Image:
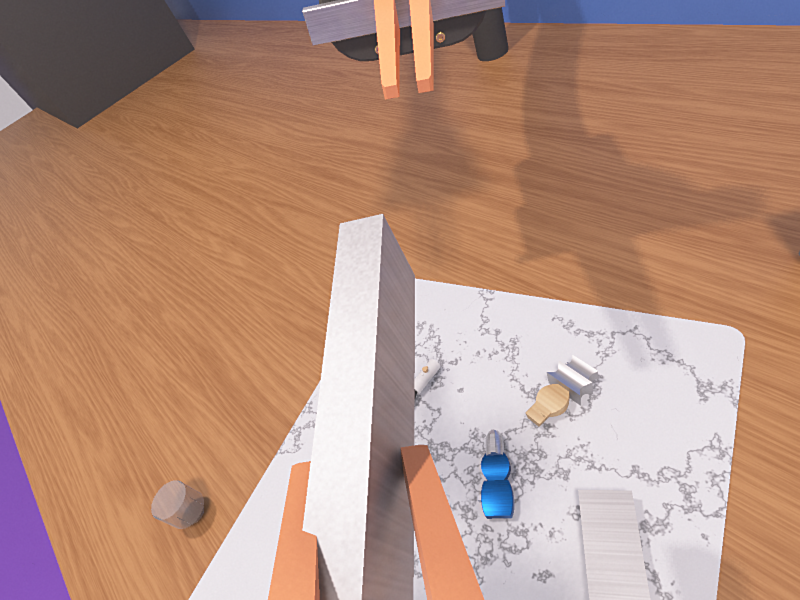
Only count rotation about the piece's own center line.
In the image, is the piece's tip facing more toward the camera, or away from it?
Away
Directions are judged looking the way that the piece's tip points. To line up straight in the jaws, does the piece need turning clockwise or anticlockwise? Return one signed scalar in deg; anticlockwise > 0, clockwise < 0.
-19.4
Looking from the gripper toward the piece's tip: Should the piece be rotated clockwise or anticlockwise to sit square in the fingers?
Clockwise
